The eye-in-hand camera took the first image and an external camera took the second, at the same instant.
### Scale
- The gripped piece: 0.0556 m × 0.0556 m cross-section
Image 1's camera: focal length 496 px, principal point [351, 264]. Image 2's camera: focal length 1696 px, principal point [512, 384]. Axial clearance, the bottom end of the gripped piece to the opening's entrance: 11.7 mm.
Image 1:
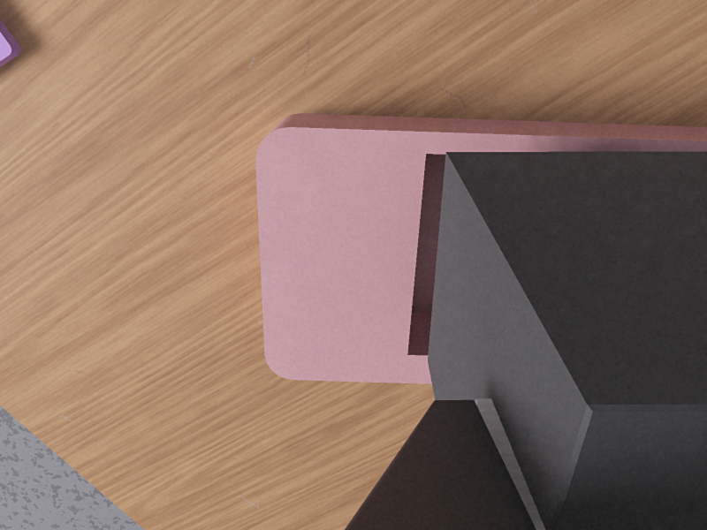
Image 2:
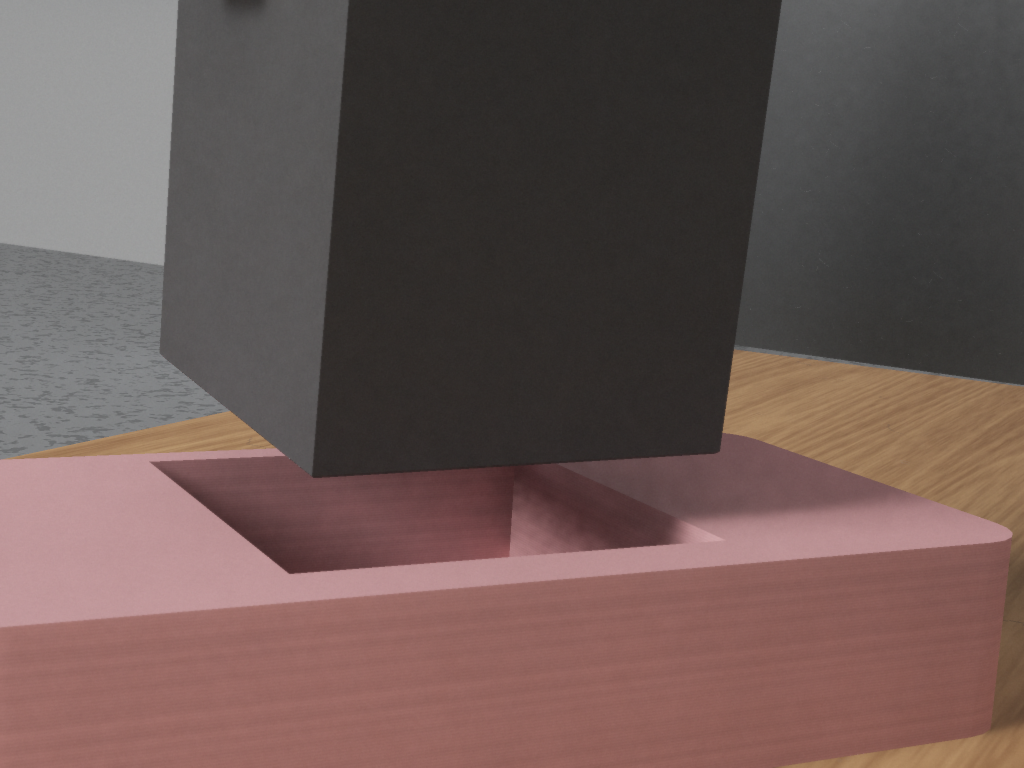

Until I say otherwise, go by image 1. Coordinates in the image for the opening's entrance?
[524, 266]

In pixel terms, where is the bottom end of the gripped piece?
[553, 267]

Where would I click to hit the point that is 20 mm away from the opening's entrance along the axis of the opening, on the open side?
[552, 303]

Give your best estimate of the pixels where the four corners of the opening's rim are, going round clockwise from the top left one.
[425, 153], [664, 161], [607, 361], [407, 355]

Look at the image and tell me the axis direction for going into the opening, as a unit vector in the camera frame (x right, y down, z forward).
[0.01, -0.40, 0.91]

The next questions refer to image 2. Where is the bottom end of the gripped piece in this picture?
[427, 403]

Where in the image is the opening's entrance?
[422, 498]

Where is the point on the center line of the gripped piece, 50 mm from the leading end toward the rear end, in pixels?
[463, 19]

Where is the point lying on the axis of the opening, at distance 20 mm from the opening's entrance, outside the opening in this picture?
[430, 347]

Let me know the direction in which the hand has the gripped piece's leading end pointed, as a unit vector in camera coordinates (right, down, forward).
[-0.10, 0.97, 0.24]

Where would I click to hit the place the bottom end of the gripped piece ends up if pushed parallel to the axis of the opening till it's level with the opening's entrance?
[422, 489]

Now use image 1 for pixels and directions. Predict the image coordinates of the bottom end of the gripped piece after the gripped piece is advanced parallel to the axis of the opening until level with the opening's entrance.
[537, 249]

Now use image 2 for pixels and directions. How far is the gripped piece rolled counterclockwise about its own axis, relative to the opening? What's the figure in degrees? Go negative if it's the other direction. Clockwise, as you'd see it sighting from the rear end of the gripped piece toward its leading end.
2

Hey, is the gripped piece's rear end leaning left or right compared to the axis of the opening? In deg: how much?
right, 2 deg

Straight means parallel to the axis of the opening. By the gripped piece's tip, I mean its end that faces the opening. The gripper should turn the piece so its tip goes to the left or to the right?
So the tip goes to the right.

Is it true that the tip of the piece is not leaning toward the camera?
Yes

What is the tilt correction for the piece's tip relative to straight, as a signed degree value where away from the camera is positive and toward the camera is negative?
-5°

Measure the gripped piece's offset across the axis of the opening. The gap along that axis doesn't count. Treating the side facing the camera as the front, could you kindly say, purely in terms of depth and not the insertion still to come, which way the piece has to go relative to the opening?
Toward the front

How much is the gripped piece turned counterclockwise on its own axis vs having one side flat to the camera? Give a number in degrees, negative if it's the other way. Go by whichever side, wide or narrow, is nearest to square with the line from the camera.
27
